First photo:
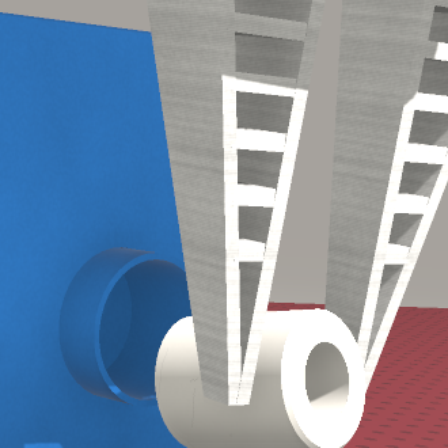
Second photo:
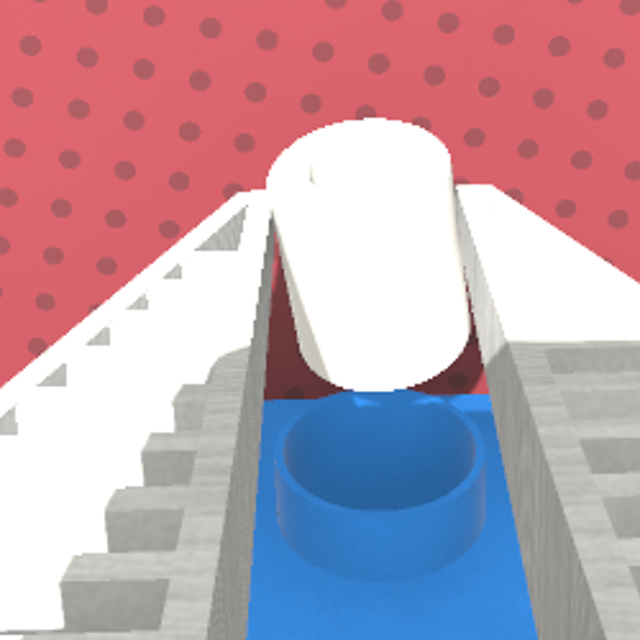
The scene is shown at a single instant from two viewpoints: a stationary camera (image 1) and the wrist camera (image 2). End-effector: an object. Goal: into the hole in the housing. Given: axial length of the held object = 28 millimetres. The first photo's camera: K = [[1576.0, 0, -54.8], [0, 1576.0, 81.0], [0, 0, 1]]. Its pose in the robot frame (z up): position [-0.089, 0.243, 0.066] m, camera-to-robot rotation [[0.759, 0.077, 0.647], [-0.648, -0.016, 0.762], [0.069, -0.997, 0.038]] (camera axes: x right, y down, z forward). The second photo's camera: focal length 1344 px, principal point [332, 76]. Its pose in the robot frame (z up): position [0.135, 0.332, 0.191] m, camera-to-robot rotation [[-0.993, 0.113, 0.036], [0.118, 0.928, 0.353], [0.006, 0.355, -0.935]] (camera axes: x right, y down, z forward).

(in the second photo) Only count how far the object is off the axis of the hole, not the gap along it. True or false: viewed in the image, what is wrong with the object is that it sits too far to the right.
True
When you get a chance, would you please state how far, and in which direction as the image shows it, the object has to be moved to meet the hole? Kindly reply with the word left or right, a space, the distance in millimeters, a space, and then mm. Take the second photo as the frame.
left 1.0 mm
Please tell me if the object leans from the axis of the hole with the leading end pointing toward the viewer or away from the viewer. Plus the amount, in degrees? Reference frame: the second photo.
10 degrees away
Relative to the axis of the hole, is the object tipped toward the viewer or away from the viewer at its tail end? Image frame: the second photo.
toward
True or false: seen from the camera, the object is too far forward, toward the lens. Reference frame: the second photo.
False
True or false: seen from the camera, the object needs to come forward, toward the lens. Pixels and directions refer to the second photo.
True
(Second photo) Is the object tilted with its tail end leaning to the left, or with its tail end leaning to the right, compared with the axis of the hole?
left
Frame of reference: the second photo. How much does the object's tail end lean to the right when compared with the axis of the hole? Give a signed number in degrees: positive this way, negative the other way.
-6
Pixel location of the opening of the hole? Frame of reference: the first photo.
[152, 329]
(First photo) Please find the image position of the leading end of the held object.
[198, 382]
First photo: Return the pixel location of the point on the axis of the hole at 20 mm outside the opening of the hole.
[227, 344]
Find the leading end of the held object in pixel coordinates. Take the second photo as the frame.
[384, 329]
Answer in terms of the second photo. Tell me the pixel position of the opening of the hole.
[379, 447]
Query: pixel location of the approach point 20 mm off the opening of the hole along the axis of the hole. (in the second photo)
[377, 323]
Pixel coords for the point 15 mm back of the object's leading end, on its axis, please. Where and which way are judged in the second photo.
[370, 246]
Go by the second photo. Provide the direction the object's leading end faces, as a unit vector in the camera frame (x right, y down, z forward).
[0.14, 0.85, 0.50]
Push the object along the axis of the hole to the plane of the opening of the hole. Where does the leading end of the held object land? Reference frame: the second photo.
[385, 414]
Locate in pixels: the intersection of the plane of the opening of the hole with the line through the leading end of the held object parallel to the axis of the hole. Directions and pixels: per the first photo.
[145, 370]
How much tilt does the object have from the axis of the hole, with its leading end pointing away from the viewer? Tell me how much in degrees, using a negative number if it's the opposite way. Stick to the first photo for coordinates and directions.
-5
